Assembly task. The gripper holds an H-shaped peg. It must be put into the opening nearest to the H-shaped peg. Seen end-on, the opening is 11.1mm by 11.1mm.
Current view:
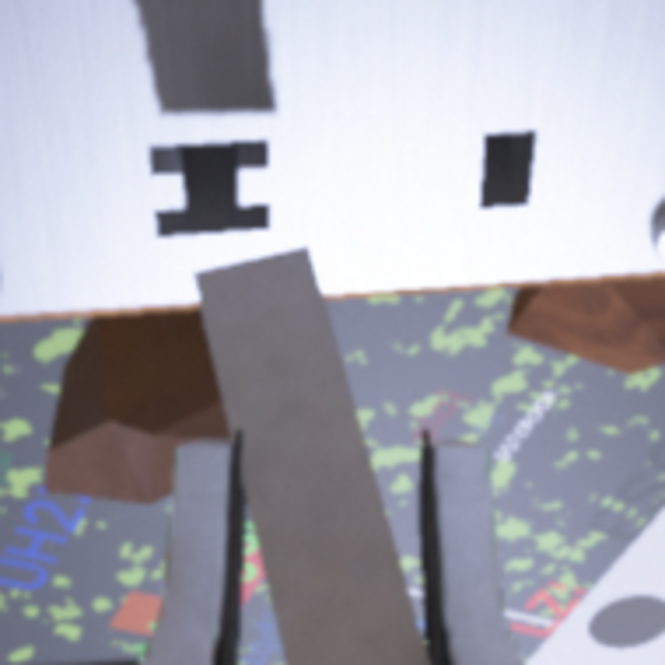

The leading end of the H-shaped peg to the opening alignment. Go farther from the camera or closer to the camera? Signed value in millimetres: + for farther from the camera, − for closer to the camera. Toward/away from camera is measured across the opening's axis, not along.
-2.6
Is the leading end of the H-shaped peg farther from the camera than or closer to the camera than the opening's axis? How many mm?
Farther, 2.6 mm
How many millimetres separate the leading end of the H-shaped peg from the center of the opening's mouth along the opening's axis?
11.6 mm
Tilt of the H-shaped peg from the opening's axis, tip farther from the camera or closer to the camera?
Closer
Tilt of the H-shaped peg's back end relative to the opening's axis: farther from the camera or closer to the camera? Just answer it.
Farther
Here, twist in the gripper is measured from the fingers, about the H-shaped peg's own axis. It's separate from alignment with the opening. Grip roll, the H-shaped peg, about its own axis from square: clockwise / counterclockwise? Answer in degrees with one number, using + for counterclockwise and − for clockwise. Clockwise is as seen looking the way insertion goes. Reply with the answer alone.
3
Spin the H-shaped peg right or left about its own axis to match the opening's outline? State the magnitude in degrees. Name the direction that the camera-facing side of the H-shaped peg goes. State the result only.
Right, 6°
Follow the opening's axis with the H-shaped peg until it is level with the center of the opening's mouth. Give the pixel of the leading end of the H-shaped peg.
(247, 207)
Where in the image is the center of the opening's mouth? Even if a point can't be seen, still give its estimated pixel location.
(211, 189)
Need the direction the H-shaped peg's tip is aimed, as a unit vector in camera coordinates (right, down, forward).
[-0.24, -0.81, 0.54]
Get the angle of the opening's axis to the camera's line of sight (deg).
38°
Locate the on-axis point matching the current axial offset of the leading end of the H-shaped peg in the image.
(217, 270)
